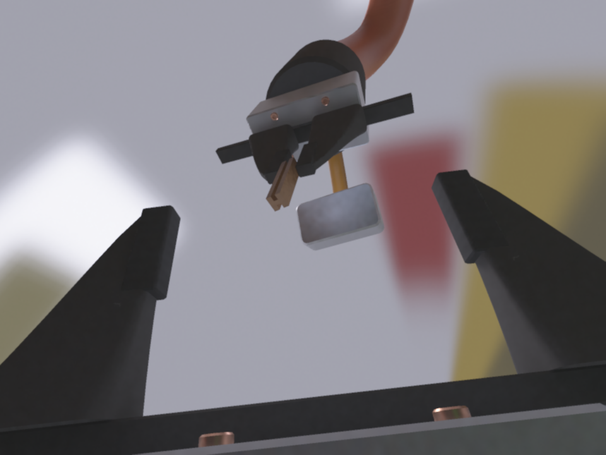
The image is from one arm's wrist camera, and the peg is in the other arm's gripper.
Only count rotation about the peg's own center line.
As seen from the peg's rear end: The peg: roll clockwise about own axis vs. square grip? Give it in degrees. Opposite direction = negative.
+11
